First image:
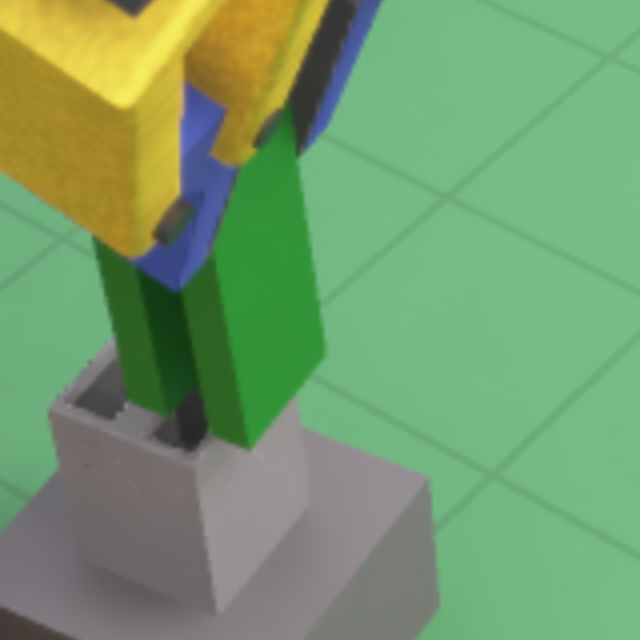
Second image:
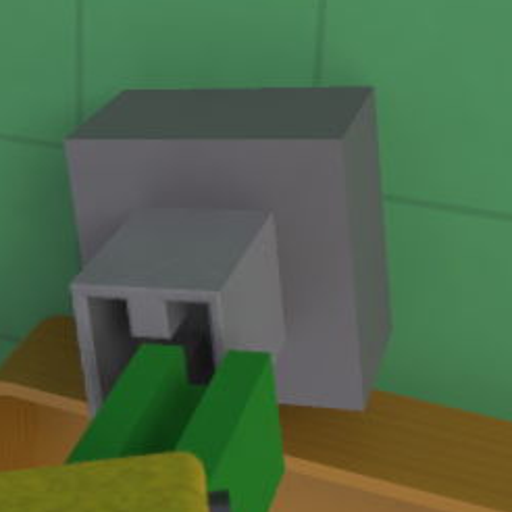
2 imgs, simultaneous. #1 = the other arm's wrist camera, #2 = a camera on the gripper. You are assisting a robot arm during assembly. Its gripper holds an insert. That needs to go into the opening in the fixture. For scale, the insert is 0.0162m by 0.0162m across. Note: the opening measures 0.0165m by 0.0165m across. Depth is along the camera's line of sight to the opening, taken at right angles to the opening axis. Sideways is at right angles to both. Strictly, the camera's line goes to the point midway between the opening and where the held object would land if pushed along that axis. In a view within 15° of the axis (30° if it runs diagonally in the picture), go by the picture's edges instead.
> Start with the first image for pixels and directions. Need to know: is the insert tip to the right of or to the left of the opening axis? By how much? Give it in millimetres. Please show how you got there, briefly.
Tip at (229, 382), opening at (169, 378)
Gap along the axis ≈ 5.7 mm
Pushed straight in, it lands at (234, 417)
Its miss has a component of 58.0 px to the right
Scale that way ≈ 8.73 px/mm
Offset = 58.0 / 8.73 = 6.6 mm
So: 6.6 mm right
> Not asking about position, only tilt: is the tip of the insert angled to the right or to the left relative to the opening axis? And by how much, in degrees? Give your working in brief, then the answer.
Tip at (229, 382)
10 mm back along its center line: (217, 321)
If it were straight, that would be at (220, 318)
The difference has a component of 2.6 px to the left
At about 9.08 px/mm, that's 2.6 / 9.08 = 0.3 mm
Its back end leans asin(0.3 / 10) = 2° that way, so its tip points to the right
So: 2 degrees right
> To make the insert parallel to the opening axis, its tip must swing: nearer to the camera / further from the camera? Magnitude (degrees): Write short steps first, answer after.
If it were straight, the insert would be seen about 45° from end-on
It's seen about 43° from end-on
Its back end leans 45 - 43 = 2° nearer to the camera, so its tip points further from the camera
So: 2 degrees nearer
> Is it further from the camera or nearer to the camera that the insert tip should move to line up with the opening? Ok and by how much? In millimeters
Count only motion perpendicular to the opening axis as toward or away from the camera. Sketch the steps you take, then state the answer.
The first image: tip at (229, 382), opening at (169, 378)
The second image: tip at (214, 403), opening at (151, 361)
Let g be the gap along the axis, d the offset away from the first image's camera, and s the offset to the right in the first image
s ≈ 6.6 mm
In the first image it looks -1.5 mm out along the axis: 0.72 g + 0.7 d - 0.01 s = -1.5
In the second image it looks 9.2 mm across the axis (right is positive): -0.97 d + 0.23 s = 9.2
Solving: g = 5.7 mm, d = -7.9 mm
So: 7.9 mm further
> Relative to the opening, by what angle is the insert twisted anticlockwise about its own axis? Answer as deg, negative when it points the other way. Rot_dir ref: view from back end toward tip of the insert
0
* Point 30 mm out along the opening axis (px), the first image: (137, 183)
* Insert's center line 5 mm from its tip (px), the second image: (202, 427)
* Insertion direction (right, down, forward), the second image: [0.36, -0.30, 0.88]
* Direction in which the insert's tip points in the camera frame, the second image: [0.35, -0.34, 0.87]
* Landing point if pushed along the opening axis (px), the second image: (228, 379)
